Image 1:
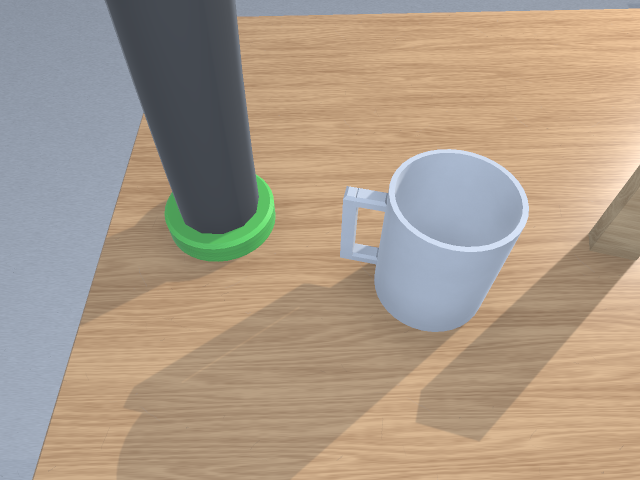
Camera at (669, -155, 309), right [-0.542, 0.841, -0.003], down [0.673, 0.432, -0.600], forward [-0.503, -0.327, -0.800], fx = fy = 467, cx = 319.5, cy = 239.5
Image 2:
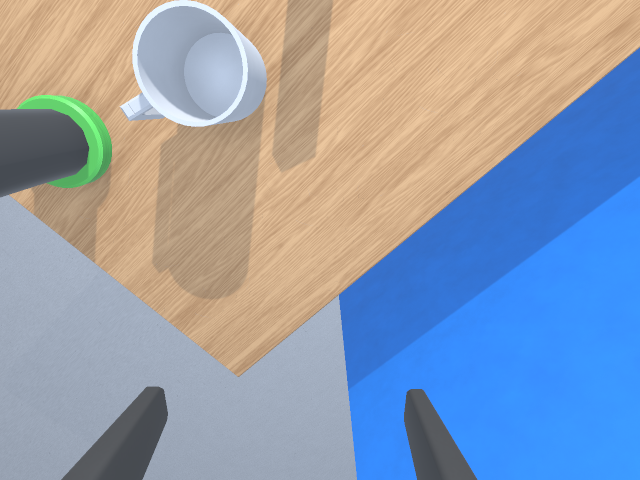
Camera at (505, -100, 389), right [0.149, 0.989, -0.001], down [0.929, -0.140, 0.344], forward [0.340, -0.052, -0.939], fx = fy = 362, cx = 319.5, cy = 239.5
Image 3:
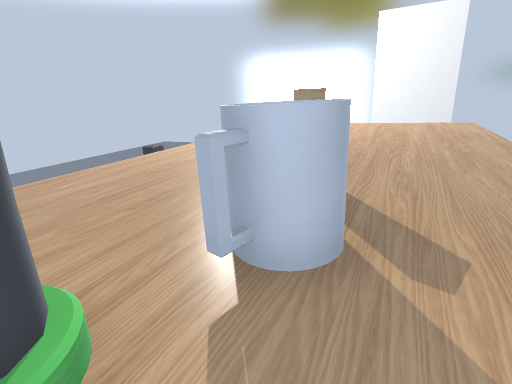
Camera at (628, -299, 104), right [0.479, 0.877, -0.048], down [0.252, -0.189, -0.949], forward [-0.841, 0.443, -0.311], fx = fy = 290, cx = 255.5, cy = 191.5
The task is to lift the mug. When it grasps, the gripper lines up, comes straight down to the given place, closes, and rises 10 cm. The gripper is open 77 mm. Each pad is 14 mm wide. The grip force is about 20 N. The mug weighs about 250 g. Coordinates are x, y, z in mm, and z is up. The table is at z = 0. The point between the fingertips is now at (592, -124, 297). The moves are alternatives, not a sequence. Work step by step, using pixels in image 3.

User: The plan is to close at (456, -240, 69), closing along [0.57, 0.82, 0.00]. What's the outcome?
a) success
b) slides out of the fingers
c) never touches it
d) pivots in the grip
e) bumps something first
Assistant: Open fingertips: (151, 159) and (271, 155)
Their height above the table: 69 mm
Way in: clear.
The fingers overlap it by 31 mm from their tips.
Width at the pads: 9 mm
Once gripped, the pads press on it about 5° from head-on.
Weight: about 250 g
Center of mass: (280, 188), 34 mm horizontally from the middle of where it's gripped
The pads can hold that.
Answer: a

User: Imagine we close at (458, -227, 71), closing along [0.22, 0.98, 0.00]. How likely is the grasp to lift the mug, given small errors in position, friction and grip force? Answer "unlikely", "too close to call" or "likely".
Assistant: Open fingertips: (166, 157) and (285, 145)
Their height above the table: 71 mm
Way in: clear.
The fingers overlap it by 28 mm from their tips.
Width at the pads: 5 mm
Once gripped, the pads press on it about 10° from head-on.
Weight: about 250 g
Center of mass: (280, 188), 34 mm horizontally from the middle of where it's gripped
The pads can hold that.
Answer: likely

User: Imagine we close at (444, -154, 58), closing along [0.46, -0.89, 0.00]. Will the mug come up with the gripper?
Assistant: Open fingertips: (283, 163) and (324, 146)
Their height above the table: 58 mm
Way in: clear.
The fingers overlap it by 41 mm from their tips.
Width at the pads: 5 mm
Once gripped, the pads press on it about 10° from head-on.
Weight: about 250 g
Center of mass: (280, 188), 45 mm horizontally from the middle of where it's gripped
The pads can hold that.
Answer: Yes

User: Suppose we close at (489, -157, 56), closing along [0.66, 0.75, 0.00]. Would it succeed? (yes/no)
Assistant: Open fingertips: (287, 166) and (407, 167)
Their height above the table: 56 mm
Way in: clear.
The fingers overlap it by 43 mm from their tips.
Width at the pads: 5 mm
Once gripped, the pads press on it about 5° from head-on.
Weight: about 250 g
Center of mass: (280, 188), 43 mm horizontally from the middle of where it's gripped
The pads can hold that.
Answer: yes

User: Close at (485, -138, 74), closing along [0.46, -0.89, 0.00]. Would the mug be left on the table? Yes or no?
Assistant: Open fingertips: (345, 145) and (376, 130)
Their height above the table: 74 mm
Way in: a finger hits the mug at (336, 101).
Answer: Yes
